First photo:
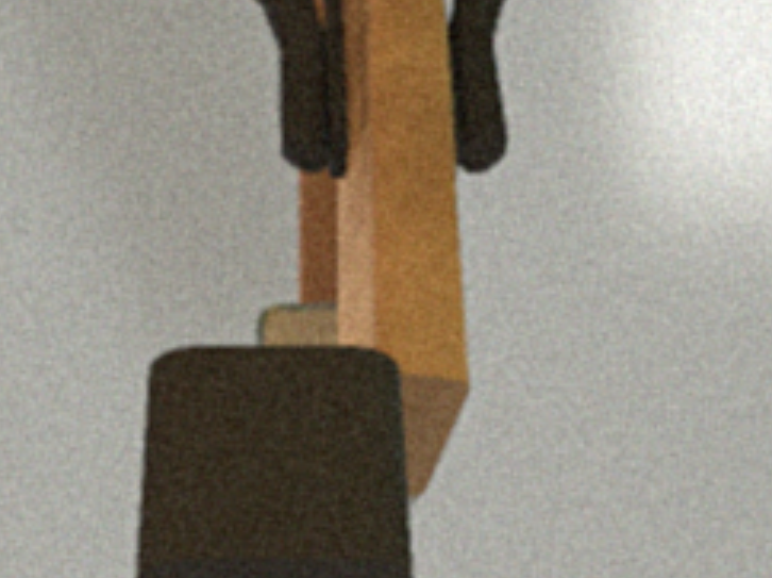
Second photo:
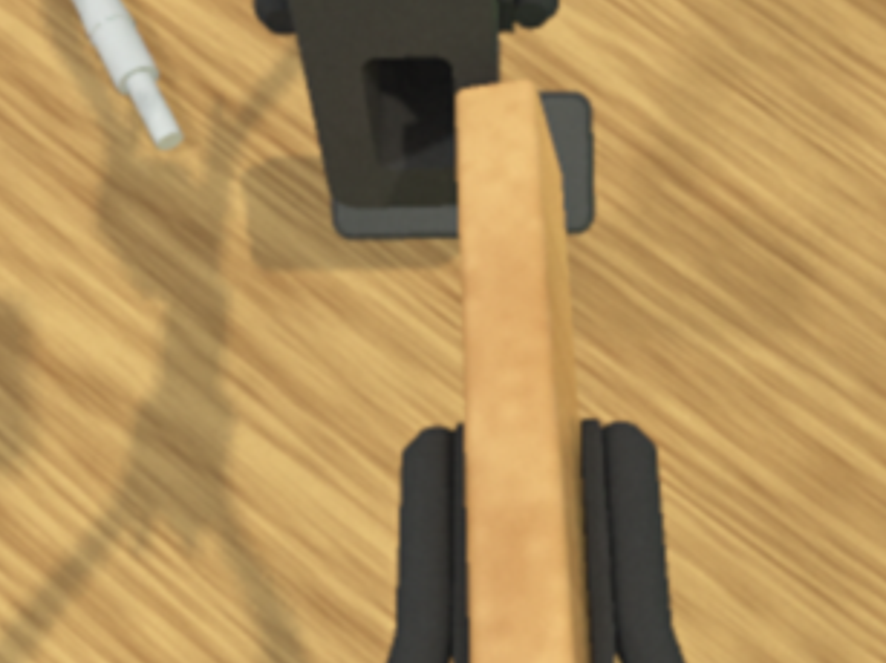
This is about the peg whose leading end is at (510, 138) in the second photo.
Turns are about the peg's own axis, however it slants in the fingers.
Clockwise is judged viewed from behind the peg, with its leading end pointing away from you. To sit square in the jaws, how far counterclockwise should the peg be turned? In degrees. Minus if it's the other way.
-9.8

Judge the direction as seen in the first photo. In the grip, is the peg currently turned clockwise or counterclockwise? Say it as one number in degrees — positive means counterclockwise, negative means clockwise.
-9.8

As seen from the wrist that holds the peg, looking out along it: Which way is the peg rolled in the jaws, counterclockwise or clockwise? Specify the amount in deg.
9.8° counterclockwise

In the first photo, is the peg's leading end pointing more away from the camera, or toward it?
toward

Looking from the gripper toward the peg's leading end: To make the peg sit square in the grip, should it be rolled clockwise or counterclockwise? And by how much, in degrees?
9.8° clockwise
